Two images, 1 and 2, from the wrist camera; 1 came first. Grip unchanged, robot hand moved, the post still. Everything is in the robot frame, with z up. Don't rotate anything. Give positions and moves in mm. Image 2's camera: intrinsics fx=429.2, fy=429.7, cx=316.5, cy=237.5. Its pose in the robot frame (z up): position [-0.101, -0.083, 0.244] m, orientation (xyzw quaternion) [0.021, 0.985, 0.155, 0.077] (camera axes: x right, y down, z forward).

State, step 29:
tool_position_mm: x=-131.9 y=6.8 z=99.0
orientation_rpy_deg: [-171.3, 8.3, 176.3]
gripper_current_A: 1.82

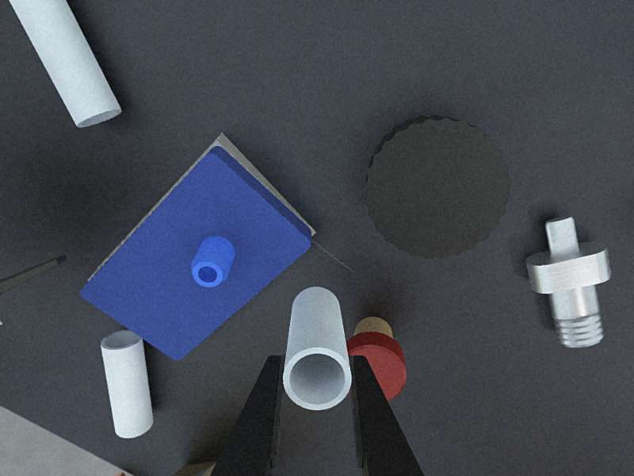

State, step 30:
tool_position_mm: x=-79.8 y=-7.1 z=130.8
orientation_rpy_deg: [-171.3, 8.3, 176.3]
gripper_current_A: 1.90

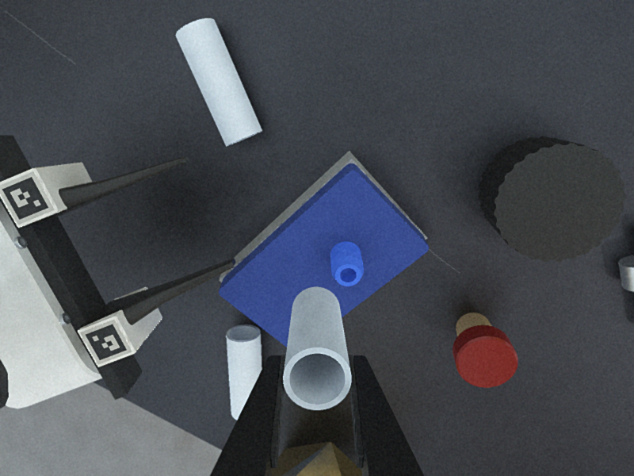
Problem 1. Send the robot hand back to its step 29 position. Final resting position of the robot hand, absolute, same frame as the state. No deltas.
x=-131.9 y=6.8 z=99.0
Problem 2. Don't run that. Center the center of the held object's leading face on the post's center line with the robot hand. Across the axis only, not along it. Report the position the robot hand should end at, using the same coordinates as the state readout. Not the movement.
x=-94.1 y=-6.1 z=128.7
